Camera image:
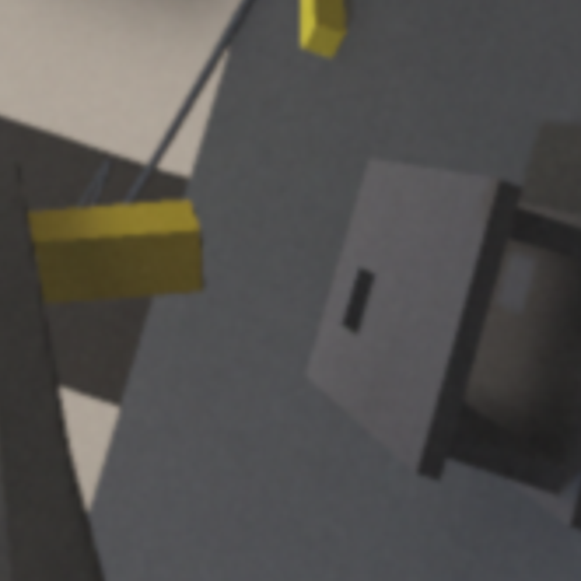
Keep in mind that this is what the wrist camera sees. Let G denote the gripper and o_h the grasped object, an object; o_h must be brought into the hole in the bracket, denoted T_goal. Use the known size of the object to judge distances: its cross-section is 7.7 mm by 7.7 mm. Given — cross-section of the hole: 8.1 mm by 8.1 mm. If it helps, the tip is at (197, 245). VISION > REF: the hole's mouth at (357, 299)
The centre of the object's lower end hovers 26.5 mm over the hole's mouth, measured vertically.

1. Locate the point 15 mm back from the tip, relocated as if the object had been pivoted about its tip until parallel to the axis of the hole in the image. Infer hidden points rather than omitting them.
(74, 203)
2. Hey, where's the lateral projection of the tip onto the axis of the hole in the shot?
(166, 235)
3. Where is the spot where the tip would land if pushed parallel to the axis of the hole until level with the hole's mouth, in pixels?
(419, 319)
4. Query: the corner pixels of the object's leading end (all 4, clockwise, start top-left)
(191, 199), (202, 229), (204, 292), (193, 259)
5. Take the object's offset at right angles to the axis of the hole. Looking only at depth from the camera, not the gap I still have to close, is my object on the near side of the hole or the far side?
It's on the near side.
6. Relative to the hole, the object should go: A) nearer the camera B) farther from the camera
B
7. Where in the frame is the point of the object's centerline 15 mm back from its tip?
(67, 254)
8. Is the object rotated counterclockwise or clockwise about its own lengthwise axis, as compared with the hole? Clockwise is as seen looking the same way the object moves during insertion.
clockwise
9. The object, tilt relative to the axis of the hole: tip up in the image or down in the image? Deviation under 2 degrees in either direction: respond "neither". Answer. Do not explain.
up
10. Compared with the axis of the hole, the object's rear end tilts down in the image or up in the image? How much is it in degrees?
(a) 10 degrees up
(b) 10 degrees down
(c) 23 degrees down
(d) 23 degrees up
c
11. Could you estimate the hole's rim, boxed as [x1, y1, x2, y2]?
[340, 266, 375, 335]
